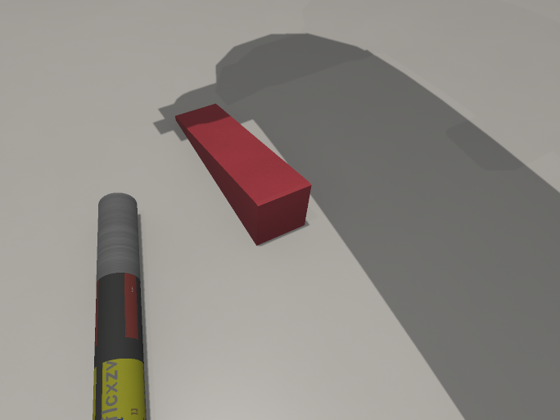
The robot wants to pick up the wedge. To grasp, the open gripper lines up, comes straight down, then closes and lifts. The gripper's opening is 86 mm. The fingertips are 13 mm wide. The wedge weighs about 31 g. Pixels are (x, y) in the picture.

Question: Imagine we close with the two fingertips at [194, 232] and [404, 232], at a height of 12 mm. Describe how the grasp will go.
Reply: It slips out as the fingers close.
